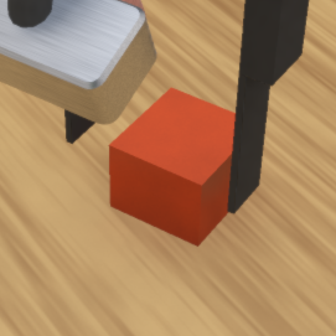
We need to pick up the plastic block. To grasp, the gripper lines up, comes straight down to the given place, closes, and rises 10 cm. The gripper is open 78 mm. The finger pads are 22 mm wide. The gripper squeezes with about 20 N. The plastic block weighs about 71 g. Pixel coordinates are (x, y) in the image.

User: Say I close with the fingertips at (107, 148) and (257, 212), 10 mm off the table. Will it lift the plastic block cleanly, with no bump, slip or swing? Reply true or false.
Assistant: true
